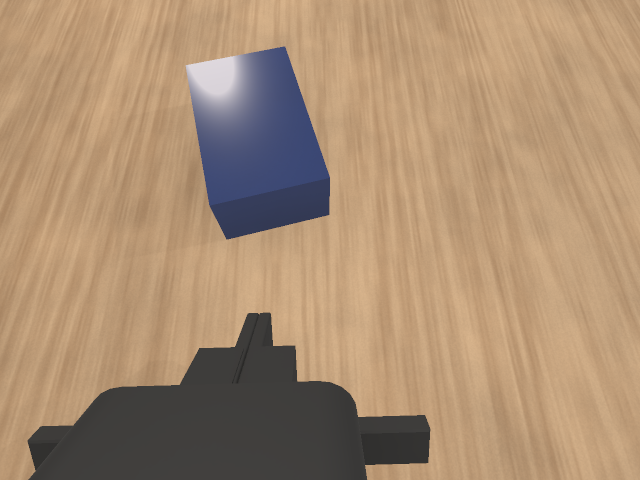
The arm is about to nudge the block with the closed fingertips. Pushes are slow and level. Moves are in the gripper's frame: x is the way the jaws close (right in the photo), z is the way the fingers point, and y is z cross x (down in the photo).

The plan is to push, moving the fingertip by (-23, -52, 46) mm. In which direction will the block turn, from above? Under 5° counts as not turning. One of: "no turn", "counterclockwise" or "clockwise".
clockwise
